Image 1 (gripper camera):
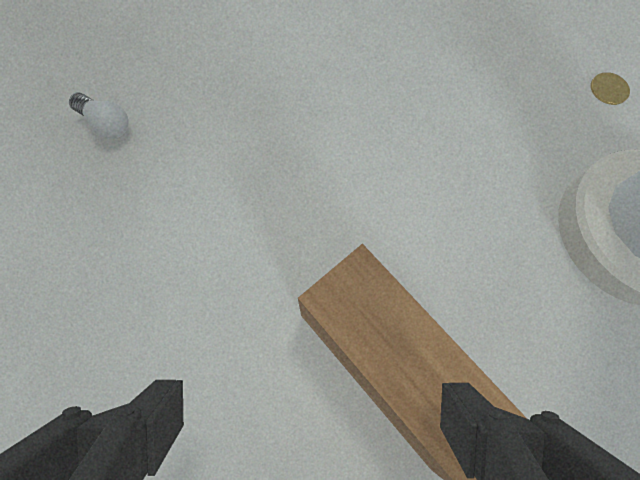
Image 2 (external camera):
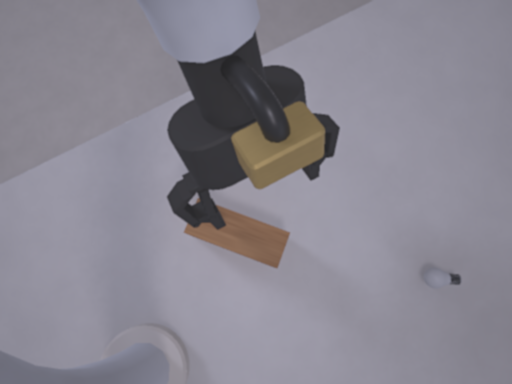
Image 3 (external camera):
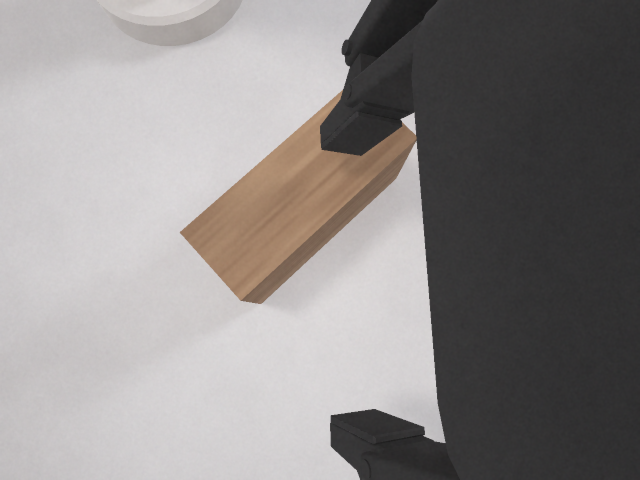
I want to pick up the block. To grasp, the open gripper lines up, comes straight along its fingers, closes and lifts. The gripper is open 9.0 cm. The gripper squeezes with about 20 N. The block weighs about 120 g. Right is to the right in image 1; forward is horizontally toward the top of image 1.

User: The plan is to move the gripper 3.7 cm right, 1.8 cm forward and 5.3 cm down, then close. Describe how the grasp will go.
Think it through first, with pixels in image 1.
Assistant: Open fingertips: [295, 355] and [479, 357]
Their height above the table: 1.7 cm
Way in: a finger hits the block at [528, 420].
Answer: A finger hits the block on the way in.

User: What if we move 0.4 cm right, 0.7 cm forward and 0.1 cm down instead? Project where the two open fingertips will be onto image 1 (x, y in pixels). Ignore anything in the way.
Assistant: [197, 379] and [448, 382]

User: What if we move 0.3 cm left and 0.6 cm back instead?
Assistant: [172, 421] and [432, 423]

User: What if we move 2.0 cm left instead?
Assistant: [126, 402] and [384, 405]

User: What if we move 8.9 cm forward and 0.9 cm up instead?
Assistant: [200, 163] and [426, 167]

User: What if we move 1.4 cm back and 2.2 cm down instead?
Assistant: [196, 437] and [427, 439]
